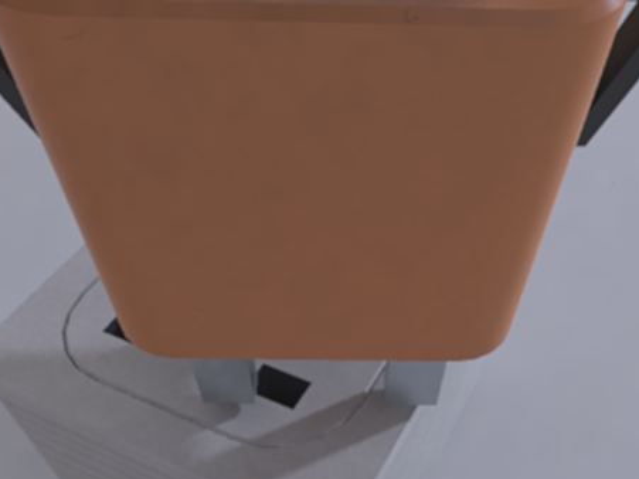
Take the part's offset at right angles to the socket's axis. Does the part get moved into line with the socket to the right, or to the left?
left

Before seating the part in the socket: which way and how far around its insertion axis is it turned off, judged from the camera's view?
counterclockwise 27°

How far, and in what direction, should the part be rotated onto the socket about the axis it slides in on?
27 degrees clockwise

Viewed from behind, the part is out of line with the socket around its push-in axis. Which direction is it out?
Counterclockwise

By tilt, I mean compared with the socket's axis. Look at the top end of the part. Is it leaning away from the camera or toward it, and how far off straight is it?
Toward the camera, 4 degrees

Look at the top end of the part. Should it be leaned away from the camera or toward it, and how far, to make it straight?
Away from the camera, 4 degrees

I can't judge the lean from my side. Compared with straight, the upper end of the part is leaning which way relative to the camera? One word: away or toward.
toward

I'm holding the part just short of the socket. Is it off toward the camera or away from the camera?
It's off toward the camera.

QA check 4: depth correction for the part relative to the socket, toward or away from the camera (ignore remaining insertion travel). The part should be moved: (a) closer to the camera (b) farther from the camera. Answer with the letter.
b

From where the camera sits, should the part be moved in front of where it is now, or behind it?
behind
